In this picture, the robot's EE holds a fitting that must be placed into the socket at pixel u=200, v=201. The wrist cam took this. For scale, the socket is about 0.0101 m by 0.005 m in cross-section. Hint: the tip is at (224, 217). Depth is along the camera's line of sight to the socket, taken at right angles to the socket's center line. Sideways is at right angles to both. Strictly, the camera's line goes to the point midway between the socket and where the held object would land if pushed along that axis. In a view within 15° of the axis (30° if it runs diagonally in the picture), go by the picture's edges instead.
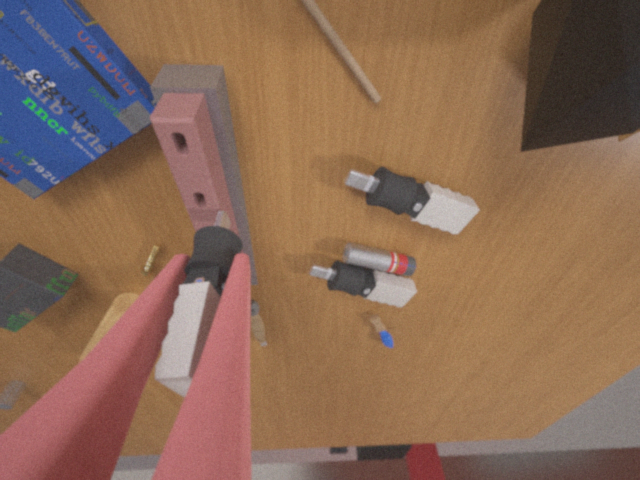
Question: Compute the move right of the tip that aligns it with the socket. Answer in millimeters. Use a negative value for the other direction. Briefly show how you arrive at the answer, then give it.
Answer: Tip at (224, 217), socket at (200, 201)
Gap along the axis ≈ 0.8 mm
Pushed straight in, it lands at (224, 215)
Its miss has a component of 27.5 px right
Scale that way ≈ 2.21 px/mm
Offset = 27.5 / 2.21 = 12.4 mm
=> -12.4

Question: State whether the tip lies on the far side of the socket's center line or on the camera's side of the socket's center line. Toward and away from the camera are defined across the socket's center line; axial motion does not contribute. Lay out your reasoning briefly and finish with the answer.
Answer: Tip at (224, 217), socket at (200, 201)
Gap along the axis ≈ 0.8 mm
Pushed straight in, it lands at (224, 215)
Its miss has a component of 8.4 px away from the camera
Scale that way ≈ 1.43 px/mm
Offset = 8.4 / 1.43 = 5.9 mm
=> Far side

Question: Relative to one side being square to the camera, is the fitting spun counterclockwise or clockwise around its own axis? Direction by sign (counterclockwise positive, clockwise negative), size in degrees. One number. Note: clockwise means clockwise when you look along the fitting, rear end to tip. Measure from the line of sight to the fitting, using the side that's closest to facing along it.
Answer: 29

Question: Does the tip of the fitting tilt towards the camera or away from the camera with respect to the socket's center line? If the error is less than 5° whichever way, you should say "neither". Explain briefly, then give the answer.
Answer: If it were straight, the fitting would be seen about 48° from end-on
It's seen about 46° from end-on
Its rear end leans 48 - 46 = 2° towards the camera, so its tip points away from the camera
=> neither

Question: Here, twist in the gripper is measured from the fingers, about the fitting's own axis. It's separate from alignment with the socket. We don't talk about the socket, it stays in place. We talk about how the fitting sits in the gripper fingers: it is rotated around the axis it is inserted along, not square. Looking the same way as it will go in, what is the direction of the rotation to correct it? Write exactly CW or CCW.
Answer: CW

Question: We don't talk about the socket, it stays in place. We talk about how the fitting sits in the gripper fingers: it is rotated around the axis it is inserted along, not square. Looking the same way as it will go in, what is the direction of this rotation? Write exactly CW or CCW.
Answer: CCW

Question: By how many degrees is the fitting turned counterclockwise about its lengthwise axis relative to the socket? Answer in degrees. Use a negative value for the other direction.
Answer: 10
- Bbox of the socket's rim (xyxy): [192, 192, 207, 208]
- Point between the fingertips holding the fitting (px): (214, 263)
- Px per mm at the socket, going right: 2.3
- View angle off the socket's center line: 46°
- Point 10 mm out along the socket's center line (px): (195, 216)
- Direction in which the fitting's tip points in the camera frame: [-0.04, -0.75, 0.66]
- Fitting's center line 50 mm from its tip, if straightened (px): (204, 309)
